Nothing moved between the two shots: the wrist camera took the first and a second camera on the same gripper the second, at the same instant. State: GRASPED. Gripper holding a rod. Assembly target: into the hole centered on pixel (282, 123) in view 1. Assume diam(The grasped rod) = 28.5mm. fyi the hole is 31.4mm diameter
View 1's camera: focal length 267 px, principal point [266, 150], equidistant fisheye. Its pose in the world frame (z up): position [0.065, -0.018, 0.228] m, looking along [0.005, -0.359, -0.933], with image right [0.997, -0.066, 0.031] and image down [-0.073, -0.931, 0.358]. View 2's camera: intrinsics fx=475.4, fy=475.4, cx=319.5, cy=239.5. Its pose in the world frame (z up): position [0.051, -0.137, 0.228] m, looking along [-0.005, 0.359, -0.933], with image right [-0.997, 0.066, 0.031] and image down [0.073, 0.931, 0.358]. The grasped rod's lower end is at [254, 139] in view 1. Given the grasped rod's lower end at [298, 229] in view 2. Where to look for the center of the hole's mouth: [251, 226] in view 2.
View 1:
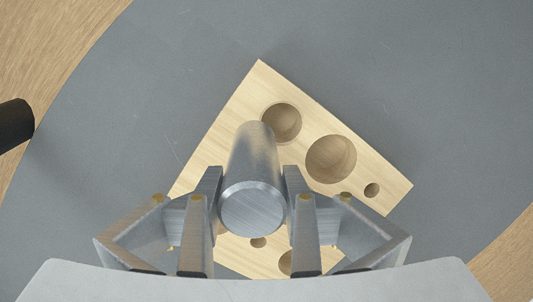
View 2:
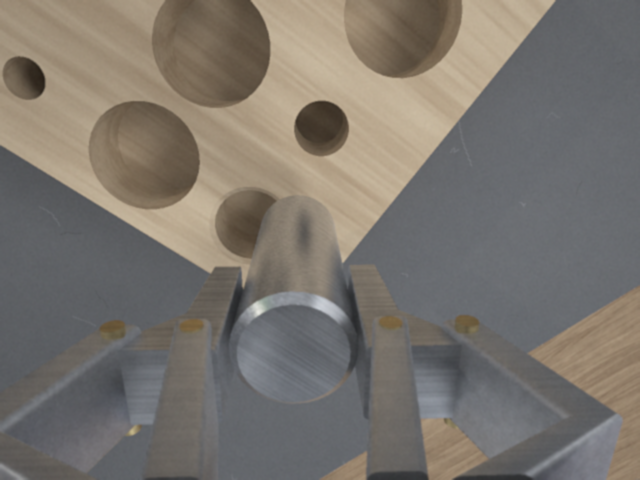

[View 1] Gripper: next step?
Move the rod 21 mm to the right and 3 mm nearer to the camera. Then slide it straight in.

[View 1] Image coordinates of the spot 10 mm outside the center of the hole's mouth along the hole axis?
[283, 127]

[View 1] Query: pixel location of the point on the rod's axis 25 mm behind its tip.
[253, 153]

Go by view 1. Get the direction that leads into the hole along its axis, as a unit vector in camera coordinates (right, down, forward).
[-0.03, -0.36, 0.93]

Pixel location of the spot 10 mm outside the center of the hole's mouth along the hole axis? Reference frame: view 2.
[248, 235]

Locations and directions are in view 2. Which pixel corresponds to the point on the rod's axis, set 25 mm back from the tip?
[297, 252]

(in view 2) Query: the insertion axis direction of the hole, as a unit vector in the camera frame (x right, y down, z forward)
[-0.03, -0.36, 0.93]

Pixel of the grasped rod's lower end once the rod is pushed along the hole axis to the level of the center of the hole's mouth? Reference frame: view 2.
[298, 214]

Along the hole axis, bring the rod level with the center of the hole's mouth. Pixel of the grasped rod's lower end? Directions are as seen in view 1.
[254, 131]
